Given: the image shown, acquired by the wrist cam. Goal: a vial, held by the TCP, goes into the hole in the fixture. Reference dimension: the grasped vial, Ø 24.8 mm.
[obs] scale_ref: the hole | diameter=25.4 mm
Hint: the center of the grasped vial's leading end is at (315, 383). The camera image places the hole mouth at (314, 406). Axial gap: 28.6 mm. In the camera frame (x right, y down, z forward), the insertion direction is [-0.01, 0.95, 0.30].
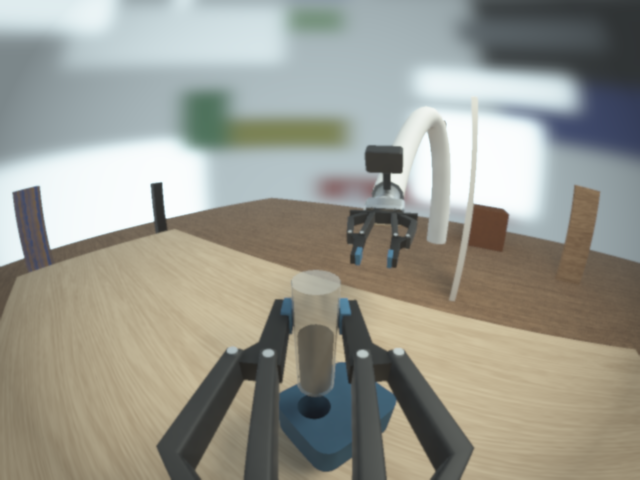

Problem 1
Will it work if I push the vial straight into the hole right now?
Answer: No. Swing the vial's rear end 3.0° away from the viewer, pivoting on its leading end. Move the vial 1.1 mm to the left. Then guide it straight in.
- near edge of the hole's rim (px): (314, 419)
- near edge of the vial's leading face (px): (315, 396)
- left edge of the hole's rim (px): (297, 405)
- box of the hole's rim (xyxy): [297, 393, 330, 419]
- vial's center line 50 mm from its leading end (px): (315, 330)
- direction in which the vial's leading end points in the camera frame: [-0.01, 0.94, 0.35]
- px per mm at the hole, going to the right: 1.3
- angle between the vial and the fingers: 87.0°
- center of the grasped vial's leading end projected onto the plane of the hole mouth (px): (315, 405)
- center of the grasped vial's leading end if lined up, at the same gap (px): (314, 383)
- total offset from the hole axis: 1.1 mm
